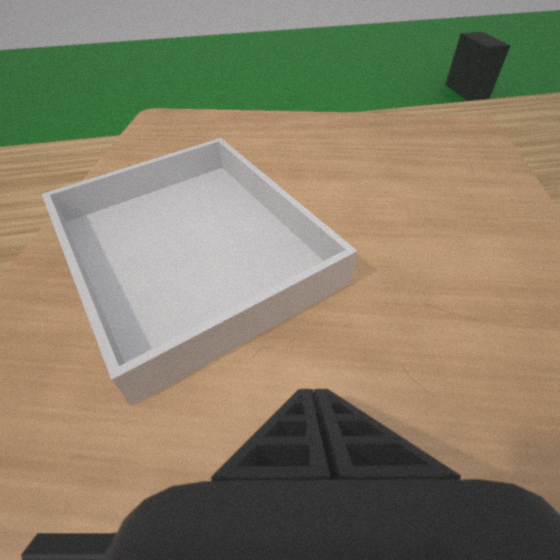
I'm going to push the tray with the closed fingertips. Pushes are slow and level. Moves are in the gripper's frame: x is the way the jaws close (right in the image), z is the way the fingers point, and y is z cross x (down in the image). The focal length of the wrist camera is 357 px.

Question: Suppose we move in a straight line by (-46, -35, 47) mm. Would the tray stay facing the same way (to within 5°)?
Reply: Yes

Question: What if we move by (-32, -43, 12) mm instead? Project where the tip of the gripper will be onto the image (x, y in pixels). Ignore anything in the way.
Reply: (228, 290)

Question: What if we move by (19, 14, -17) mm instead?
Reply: (371, 470)

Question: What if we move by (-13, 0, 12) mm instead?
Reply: (279, 389)

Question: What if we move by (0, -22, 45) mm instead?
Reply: (305, 314)

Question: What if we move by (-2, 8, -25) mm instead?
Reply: (314, 469)
